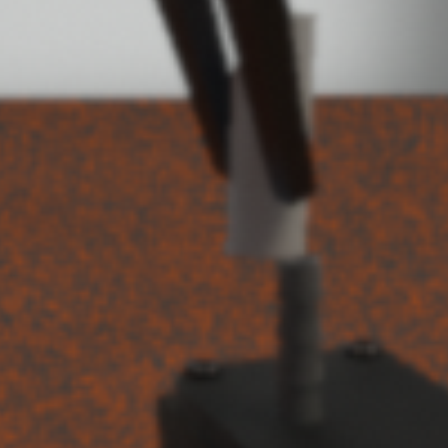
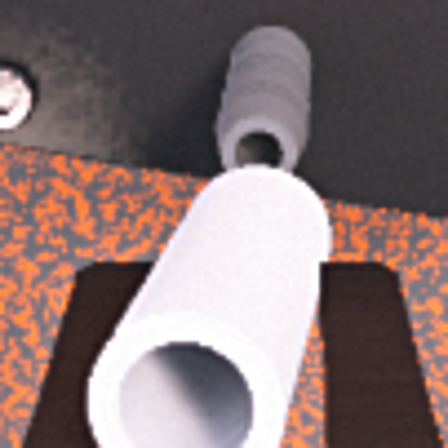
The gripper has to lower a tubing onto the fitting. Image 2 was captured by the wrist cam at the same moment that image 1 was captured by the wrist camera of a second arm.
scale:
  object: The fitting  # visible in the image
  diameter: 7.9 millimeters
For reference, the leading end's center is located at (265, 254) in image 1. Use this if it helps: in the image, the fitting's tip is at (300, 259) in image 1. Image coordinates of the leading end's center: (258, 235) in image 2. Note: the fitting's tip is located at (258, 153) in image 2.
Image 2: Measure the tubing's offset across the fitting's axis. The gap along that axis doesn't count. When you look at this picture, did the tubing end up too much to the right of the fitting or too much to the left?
right
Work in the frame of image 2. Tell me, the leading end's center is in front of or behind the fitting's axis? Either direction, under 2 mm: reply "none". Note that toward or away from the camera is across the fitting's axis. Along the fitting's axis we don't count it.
behind
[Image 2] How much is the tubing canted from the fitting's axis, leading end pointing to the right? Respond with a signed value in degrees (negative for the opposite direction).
+5
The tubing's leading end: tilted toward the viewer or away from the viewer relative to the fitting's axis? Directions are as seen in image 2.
away
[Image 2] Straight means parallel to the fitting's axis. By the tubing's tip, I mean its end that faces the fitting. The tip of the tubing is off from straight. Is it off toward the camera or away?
away
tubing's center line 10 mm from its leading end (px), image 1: (268, 187)
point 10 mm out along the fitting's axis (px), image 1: (302, 195)
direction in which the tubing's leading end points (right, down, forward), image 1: [-0.02, 0.95, 0.30]
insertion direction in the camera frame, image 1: [0.03, 0.91, 0.40]
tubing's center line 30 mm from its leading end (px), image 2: (199, 375)
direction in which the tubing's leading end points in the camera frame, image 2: [0.13, -0.17, 0.98]
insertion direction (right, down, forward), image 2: [0.05, -0.26, 0.97]
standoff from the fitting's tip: 1.7 mm
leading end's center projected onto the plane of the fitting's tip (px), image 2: (259, 228)
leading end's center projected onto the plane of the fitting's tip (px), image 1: (265, 265)
